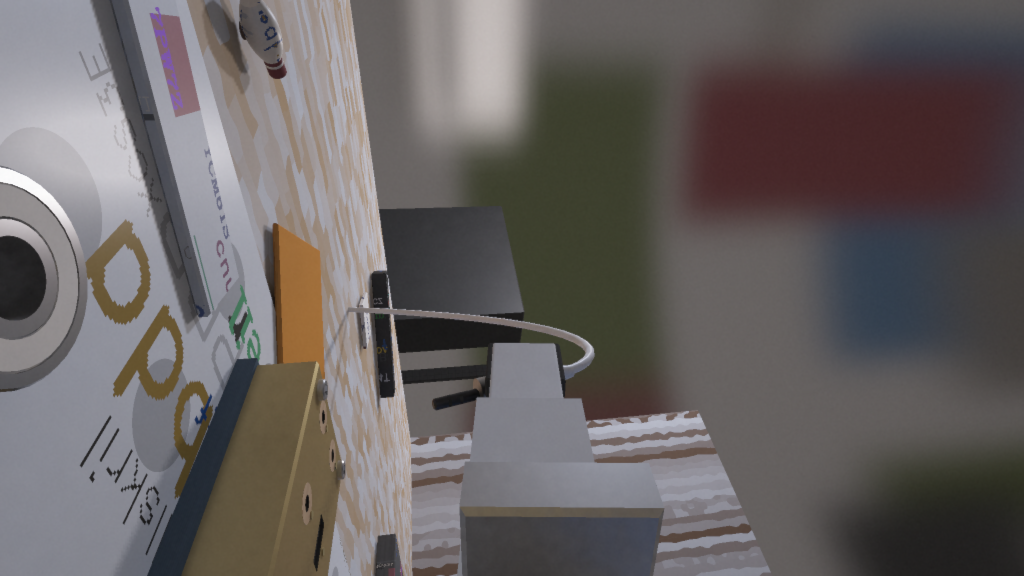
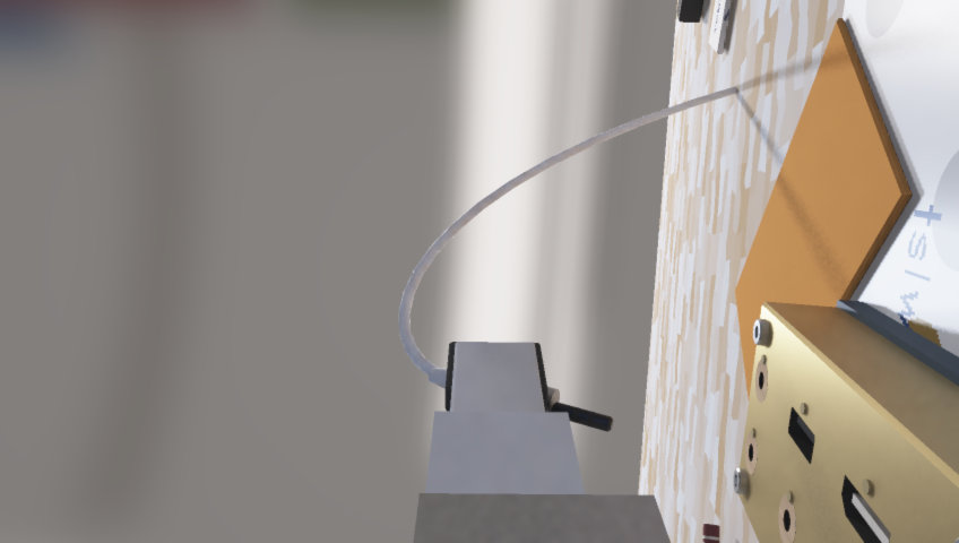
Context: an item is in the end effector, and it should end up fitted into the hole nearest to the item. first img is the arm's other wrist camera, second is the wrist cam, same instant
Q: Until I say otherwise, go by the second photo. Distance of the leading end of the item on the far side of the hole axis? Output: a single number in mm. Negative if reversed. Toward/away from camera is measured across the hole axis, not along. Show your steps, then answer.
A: The second photo: tip at [611, 424], hole at [751, 452]
The first photo: tip at [433, 404], hole at [323, 417]
Let g be the gap along the axis, d the offset away from the second photo's camera, and s the offset downward in the second photo
s ≈ -2.6 mm
In the second photo it looks 29.1 mm out along the axis: 0.97 g + 0.26 d = 29.1
In the first photo it looks -0.7 mm across the axis (down is positive): -0.95 d - 0.31 s = -0.7
Solving: g = 29.6 mm, d = 1.6 mm
=> 1.6

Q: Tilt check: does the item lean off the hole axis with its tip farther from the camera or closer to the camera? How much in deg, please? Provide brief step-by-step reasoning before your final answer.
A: If it were straight, the item would be seen about 86° from end-on
It's seen about 99° from end-on
Its tail end leans 99 - 86 = 13° farther from the camera, so its tip points closer to the camera
=> Closer, 13 degrees

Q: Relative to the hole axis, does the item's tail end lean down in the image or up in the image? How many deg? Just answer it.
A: Up, 9 degrees
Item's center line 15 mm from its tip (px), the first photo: [481, 393]
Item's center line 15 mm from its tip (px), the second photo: [549, 407]
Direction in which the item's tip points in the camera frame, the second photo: [0.91, 0.18, -0.38]
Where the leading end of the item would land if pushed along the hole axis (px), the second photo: [749, 440]
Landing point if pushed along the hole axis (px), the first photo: [325, 414]

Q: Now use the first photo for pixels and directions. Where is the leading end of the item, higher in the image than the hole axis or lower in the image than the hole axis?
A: Higher

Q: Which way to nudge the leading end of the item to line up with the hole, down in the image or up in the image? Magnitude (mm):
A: Down, 0.7 mm
